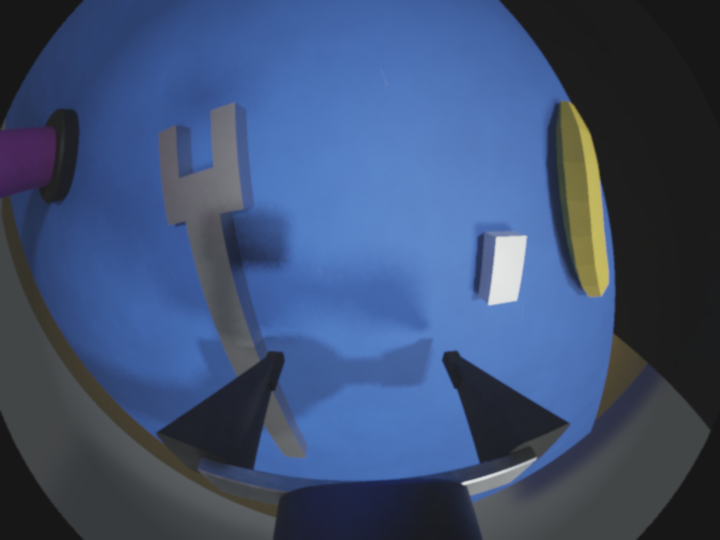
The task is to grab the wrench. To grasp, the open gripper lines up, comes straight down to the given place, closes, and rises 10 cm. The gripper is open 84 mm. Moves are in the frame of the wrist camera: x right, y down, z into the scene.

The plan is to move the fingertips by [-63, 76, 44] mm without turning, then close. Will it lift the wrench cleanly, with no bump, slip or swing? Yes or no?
No

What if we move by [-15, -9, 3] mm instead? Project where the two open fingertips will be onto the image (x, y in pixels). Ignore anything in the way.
[260, 336] and [416, 339]
